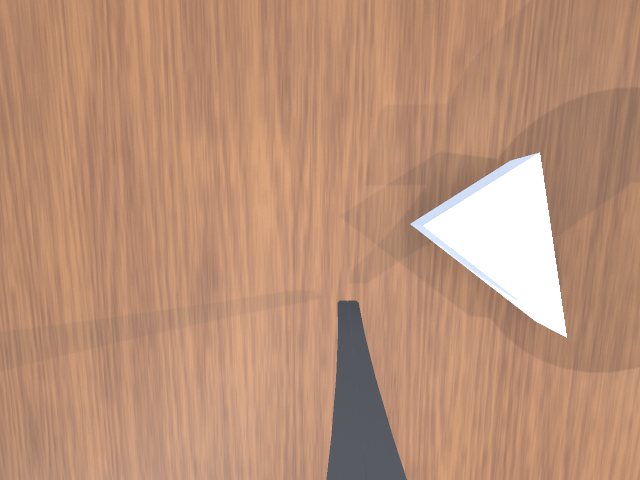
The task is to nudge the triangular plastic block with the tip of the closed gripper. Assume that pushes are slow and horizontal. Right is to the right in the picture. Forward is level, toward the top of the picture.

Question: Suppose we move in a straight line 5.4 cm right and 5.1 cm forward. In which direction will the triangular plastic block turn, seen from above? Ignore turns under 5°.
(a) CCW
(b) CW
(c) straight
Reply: b

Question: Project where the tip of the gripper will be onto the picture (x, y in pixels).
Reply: (473, 189)

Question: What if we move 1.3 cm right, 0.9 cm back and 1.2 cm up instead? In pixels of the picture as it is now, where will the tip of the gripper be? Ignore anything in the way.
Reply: (380, 333)

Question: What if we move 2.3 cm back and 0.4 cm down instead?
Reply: (346, 346)

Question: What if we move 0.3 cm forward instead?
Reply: (347, 296)
